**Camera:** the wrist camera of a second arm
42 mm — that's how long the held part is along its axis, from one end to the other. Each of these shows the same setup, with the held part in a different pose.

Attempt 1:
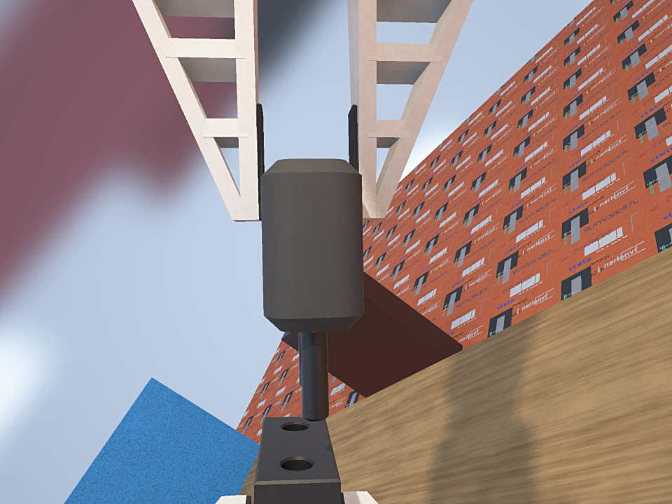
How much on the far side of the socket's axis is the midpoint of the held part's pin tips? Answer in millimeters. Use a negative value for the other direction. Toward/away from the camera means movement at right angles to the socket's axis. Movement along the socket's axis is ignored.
-3
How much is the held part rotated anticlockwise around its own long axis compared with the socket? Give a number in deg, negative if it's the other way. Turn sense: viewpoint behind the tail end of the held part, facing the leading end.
0
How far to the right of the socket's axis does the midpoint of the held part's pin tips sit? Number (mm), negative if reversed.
3
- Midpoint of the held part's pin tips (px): (312, 400)
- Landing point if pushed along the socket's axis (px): (312, 448)
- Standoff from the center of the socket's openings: 9 mm

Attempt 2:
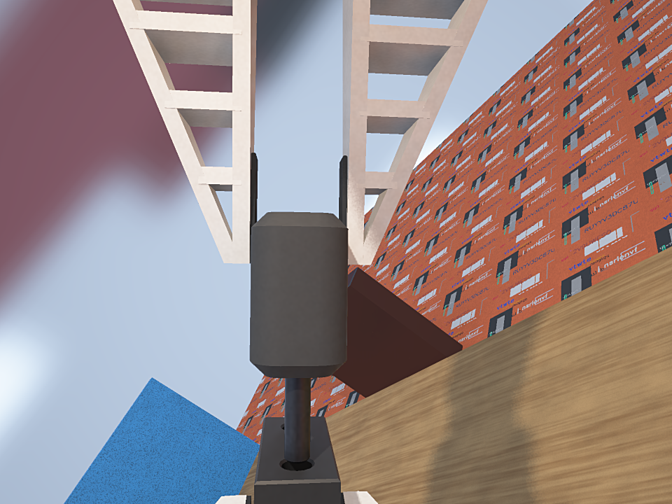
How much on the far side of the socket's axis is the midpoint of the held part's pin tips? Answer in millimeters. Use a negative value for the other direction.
0
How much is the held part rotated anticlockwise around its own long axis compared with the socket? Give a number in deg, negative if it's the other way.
0
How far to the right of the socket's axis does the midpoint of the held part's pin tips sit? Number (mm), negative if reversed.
0
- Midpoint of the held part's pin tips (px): (296, 439)
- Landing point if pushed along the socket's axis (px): (296, 443)
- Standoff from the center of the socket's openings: 1 mm

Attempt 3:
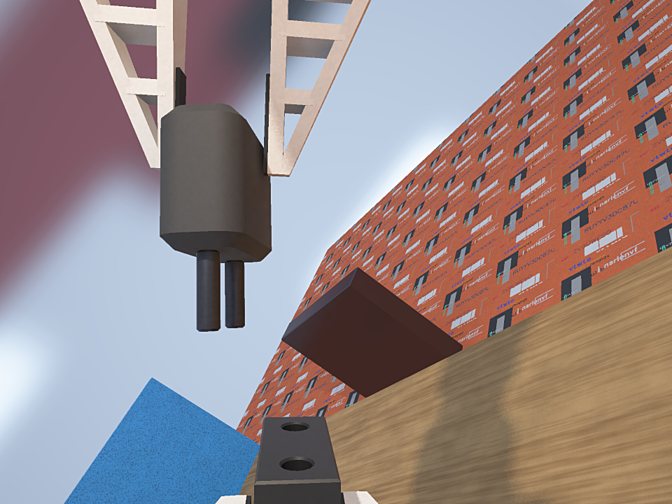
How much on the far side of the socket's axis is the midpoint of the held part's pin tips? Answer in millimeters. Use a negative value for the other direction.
10
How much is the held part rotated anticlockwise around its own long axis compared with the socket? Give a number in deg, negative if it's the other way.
-9
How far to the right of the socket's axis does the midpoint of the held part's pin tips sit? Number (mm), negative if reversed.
-14
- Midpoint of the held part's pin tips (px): (223, 329)
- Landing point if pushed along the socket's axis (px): (221, 428)
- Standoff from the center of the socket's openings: 20 mm

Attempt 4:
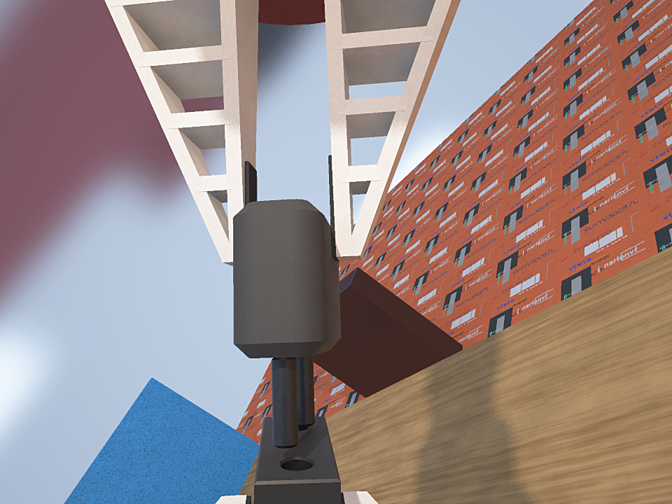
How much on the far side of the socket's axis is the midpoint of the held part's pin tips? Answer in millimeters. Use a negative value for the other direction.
0
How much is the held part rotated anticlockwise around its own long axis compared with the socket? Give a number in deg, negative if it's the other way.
-12
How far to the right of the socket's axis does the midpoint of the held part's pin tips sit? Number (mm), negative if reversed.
0
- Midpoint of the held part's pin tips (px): (296, 434)
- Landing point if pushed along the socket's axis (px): (296, 443)
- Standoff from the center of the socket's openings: 2 mm

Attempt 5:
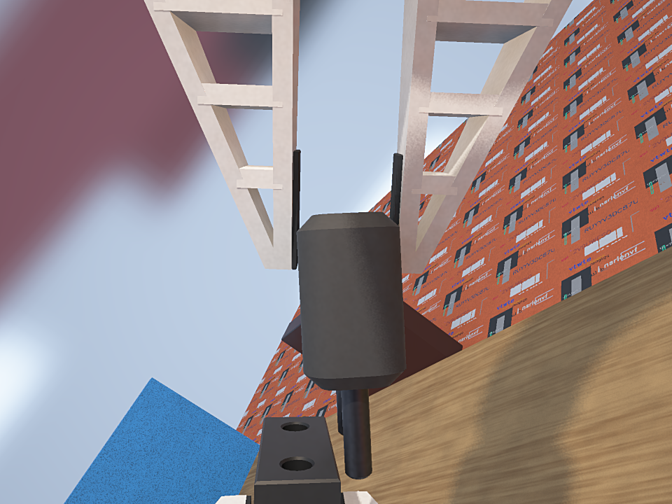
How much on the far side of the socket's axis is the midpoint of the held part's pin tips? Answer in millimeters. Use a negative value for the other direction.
-5
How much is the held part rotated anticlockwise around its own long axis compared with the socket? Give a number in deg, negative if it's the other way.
-2
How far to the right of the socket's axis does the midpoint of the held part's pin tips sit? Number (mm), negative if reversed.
11
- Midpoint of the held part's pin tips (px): (353, 451)
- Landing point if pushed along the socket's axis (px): (353, 453)
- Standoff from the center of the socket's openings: 0 mm

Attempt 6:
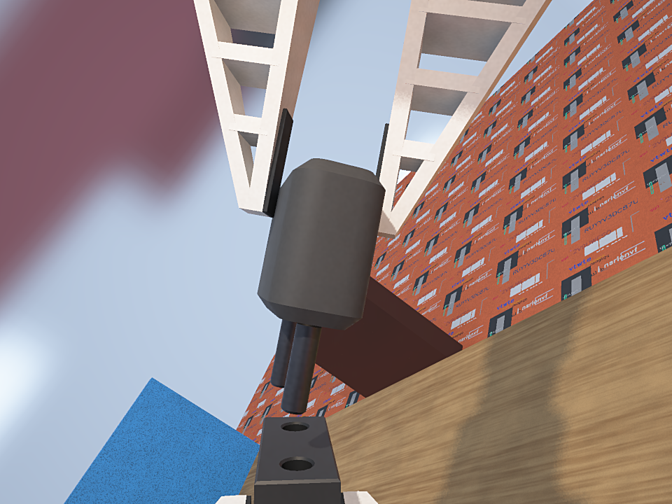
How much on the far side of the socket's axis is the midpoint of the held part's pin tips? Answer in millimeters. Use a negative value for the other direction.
-2
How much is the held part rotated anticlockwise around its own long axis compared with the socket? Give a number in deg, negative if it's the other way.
7
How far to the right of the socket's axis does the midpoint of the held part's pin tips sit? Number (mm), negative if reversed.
-2
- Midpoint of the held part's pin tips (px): (285, 397)
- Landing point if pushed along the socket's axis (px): (285, 446)
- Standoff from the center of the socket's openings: 9 mm

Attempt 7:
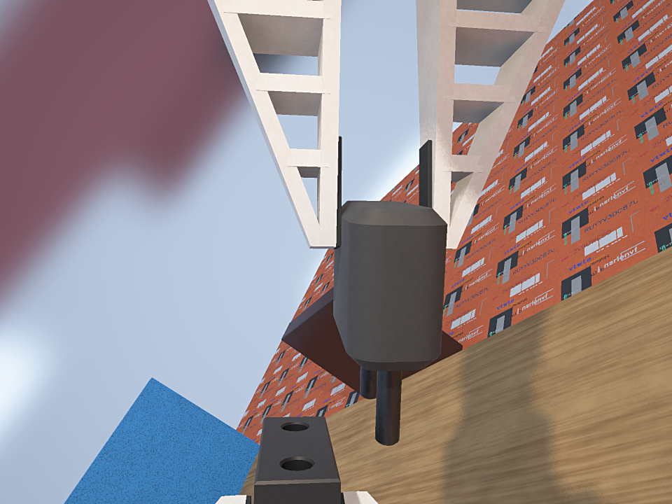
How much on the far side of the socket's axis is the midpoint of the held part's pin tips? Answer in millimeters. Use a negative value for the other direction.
4
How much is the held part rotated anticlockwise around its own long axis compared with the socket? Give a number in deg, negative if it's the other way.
0
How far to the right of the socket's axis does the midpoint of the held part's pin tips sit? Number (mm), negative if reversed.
16
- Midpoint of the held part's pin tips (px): (377, 416)
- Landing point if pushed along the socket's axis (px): (377, 436)
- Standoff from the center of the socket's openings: 4 mm

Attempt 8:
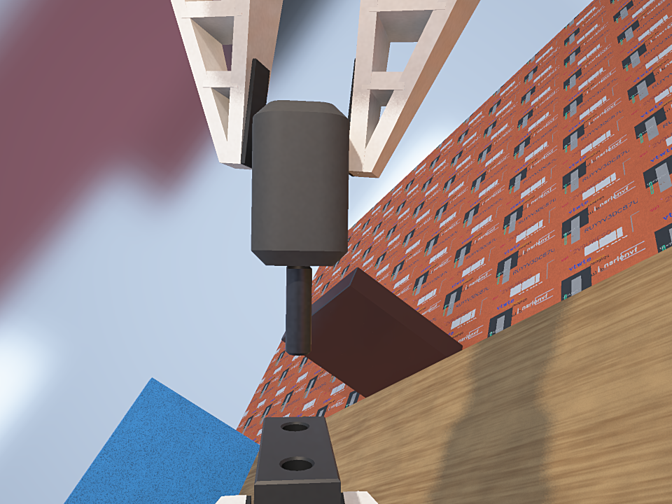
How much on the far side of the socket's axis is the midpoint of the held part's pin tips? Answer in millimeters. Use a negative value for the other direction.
0
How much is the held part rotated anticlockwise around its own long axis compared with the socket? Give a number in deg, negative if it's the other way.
0
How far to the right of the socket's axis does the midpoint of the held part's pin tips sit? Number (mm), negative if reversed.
0
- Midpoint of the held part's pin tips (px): (297, 344)
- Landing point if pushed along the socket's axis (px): (295, 442)
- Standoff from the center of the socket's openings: 19 mm
